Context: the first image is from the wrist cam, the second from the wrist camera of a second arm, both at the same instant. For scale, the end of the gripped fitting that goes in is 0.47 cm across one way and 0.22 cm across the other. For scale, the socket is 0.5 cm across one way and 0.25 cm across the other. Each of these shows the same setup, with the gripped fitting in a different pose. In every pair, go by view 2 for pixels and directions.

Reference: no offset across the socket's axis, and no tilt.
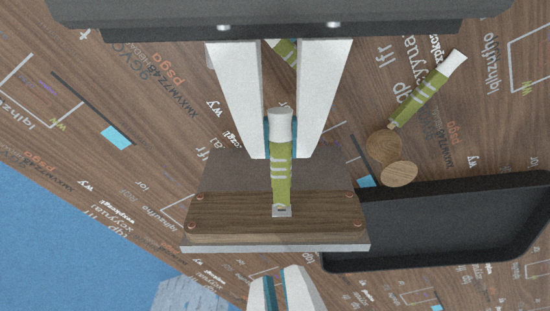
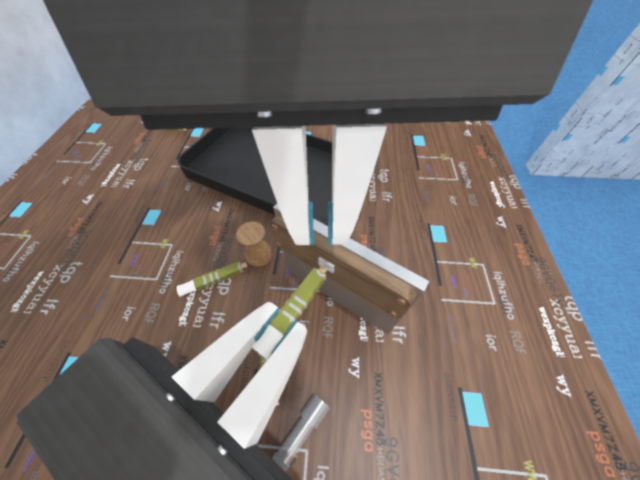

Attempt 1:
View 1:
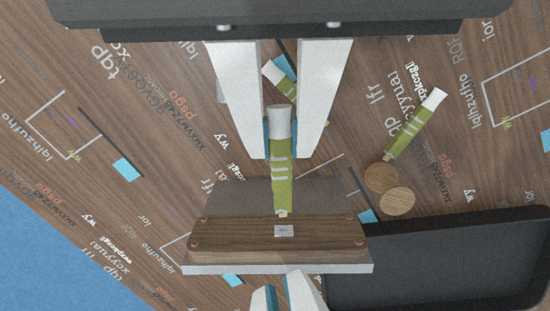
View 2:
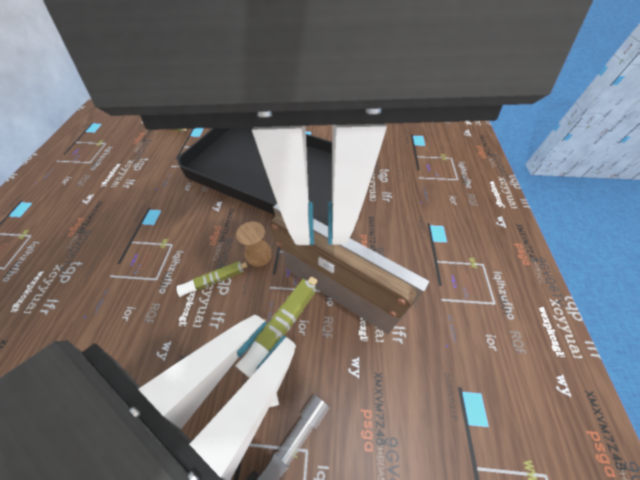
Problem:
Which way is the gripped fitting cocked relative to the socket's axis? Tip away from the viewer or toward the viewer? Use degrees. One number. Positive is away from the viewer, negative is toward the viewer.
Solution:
2.8
